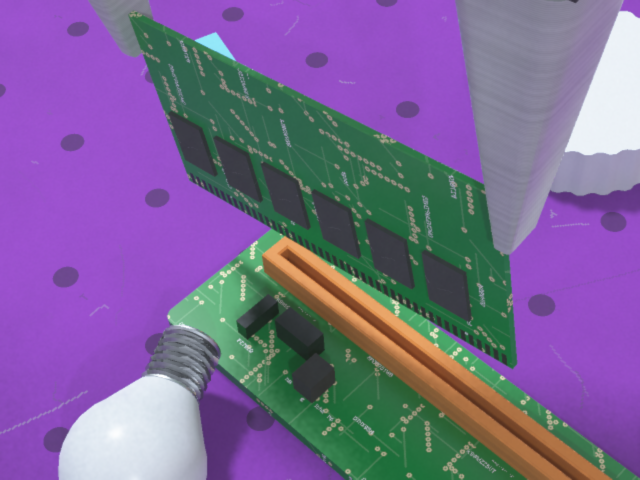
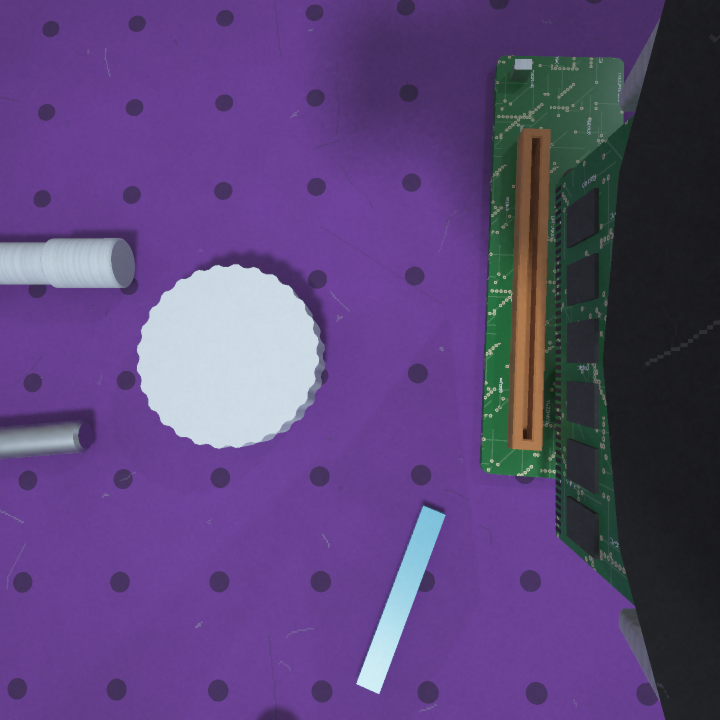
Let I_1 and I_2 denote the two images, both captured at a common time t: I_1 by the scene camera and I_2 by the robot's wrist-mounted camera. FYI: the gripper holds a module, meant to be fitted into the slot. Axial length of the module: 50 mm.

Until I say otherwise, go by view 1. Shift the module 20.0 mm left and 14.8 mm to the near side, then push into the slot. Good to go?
Not yet. That move goes the wrong way. Swing the module's back end 7° right, pivoting on its lower end. Roll it 4° clockwise, as seen from its back end. Move the module 20.0 mm right and 14.8 mm to the near side. Then guide it straight in.
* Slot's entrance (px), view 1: (432, 364)
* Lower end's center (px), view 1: (338, 264)
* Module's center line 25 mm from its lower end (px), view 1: (319, 186)
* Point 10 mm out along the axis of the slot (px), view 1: (433, 339)
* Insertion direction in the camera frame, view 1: [0.04, 0.61, 0.79]
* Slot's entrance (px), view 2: (532, 283)
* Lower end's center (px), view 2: (558, 360)
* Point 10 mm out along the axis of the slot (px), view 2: (542, 274)
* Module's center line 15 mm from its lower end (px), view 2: (583, 360)
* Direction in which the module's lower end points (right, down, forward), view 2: [0.00, 0.00, 1.00]
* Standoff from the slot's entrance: 16.5 mm
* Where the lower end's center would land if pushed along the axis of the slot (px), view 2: (539, 366)
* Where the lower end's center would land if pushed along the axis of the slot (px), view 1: (341, 308)
